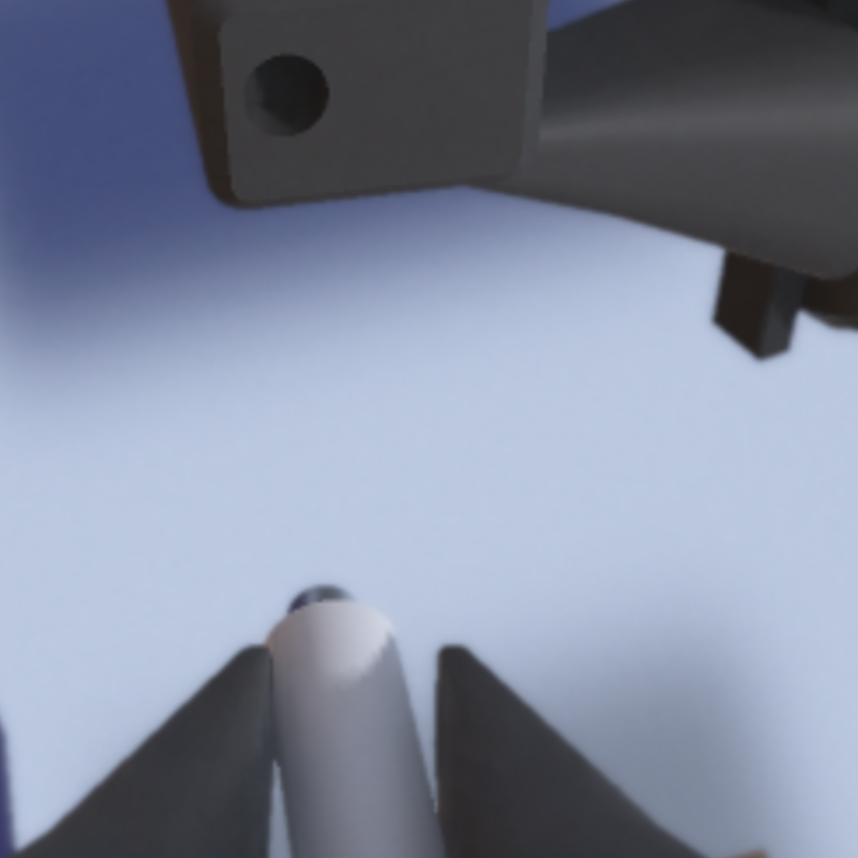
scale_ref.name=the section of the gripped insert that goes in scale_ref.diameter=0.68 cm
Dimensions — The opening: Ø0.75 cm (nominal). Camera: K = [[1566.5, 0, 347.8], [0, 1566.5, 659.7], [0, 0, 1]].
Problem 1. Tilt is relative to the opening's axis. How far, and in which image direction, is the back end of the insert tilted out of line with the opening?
2° to the left
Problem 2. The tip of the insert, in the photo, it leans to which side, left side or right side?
right
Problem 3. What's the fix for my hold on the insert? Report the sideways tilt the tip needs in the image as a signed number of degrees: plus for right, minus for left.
-2°
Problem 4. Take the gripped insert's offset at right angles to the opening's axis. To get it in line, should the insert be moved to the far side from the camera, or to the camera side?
To the camera side, 32.8 mm.
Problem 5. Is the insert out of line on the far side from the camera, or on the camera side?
On the far side from the camera, 32.8 mm.
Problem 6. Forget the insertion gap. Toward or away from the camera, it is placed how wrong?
Too far away from the camera
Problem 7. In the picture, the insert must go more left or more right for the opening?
More right
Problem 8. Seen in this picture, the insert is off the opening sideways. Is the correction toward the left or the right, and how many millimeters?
Toward the right, 8.5 mm
